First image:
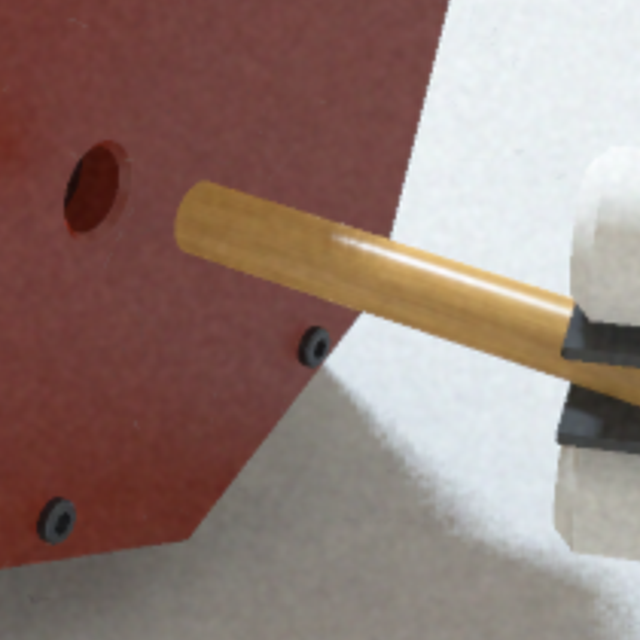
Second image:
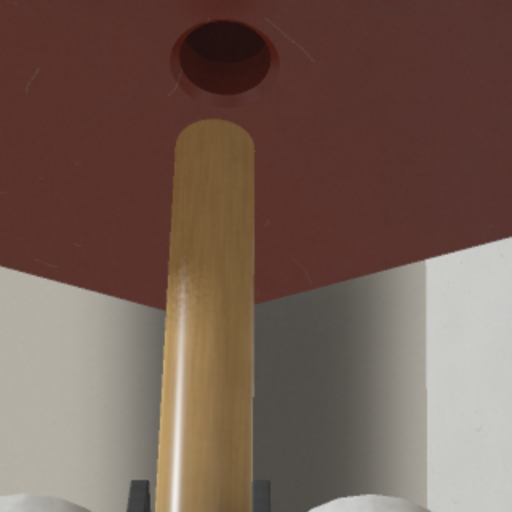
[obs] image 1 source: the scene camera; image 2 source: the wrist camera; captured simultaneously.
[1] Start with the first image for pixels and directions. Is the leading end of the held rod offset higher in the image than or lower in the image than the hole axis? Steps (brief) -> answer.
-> Leading end at (197, 217), hole at (98, 192)
Gap along the axis ≈ 10.8 mm
Pushed straight in, it lands at (100, 184)
Its miss has a component of 7.9 px toward the top of the picture
Scale that way ≈ 11.33 px/mm
Offset = 7.9 / 11.33 = 0.7 mm
Final answer: higher
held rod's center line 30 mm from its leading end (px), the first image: (494, 314)
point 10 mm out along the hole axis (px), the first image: (188, 222)
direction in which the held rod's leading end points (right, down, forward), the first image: [-0.81, -0.29, 0.51]
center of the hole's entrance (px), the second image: (224, 64)
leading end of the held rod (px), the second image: (215, 149)
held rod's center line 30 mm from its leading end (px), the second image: (205, 456)
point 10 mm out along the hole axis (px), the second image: (223, 145)
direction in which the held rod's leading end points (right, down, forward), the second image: [-0.03, -0.82, 0.57]
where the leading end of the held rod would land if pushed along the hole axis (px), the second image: (217, 61)
